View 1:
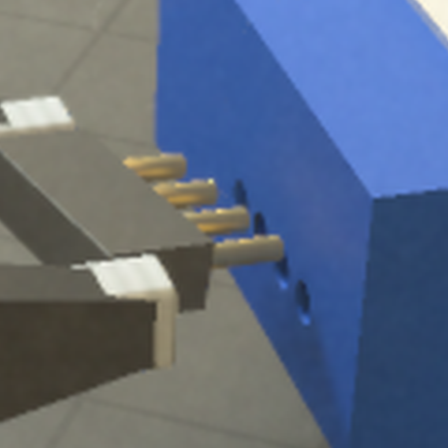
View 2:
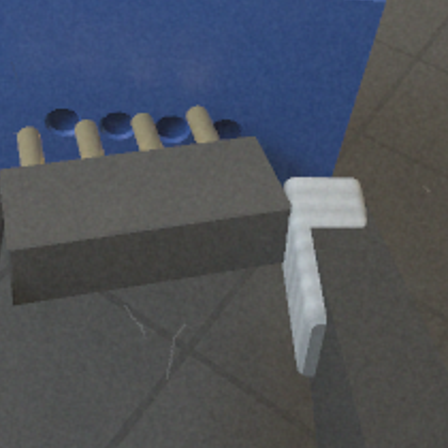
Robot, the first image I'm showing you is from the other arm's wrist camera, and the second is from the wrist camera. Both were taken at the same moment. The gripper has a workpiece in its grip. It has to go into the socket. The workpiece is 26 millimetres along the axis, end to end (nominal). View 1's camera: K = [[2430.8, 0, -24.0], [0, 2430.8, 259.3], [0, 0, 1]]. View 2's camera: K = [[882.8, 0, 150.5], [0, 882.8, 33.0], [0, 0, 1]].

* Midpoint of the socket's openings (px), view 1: (270, 249)
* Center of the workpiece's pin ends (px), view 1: (227, 206)
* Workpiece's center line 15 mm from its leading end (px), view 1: (123, 218)
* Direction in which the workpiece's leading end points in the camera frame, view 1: [0.90, -0.11, 0.42]
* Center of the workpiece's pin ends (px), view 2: (114, 125)
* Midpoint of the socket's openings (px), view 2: (144, 127)
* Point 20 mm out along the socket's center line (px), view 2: (143, 234)
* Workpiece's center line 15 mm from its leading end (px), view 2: (134, 194)
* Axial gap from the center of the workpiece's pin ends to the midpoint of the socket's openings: 4.4 mm
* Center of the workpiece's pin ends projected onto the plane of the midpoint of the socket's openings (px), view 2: (115, 104)
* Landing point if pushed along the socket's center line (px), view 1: (260, 201)
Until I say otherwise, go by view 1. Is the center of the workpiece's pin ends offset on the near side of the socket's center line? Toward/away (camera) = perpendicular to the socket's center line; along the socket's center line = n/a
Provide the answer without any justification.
No
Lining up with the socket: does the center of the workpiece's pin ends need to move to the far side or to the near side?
Near side
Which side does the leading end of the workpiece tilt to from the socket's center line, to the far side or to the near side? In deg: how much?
14° to the far side
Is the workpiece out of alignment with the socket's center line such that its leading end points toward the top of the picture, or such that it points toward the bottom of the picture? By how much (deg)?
1° down
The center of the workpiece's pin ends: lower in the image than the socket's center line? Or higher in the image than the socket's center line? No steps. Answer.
Higher
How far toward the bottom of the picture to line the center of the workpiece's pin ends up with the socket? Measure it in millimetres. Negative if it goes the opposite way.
6.2
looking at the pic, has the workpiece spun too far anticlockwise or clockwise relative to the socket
anticlockwise
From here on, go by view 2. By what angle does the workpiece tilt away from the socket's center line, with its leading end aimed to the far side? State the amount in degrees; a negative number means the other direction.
8
